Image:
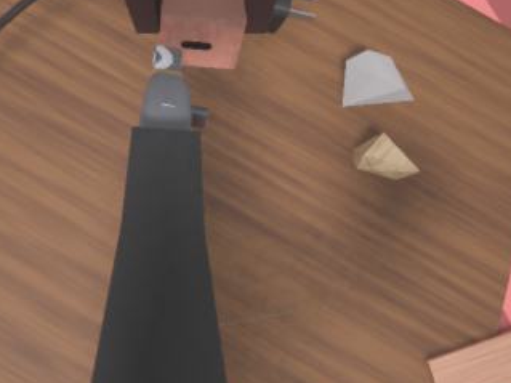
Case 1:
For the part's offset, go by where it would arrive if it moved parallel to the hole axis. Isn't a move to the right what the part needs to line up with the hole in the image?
Yes

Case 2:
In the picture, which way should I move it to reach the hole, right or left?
right

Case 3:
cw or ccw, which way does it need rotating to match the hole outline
ccw

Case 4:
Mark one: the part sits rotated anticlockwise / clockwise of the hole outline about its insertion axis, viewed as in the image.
clockwise

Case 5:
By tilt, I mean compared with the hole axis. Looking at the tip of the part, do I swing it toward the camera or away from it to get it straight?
Toward

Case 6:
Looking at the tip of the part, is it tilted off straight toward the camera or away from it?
Away

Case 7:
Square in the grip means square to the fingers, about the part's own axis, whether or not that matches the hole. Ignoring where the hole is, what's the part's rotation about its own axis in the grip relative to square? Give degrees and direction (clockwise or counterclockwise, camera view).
7° clockwise
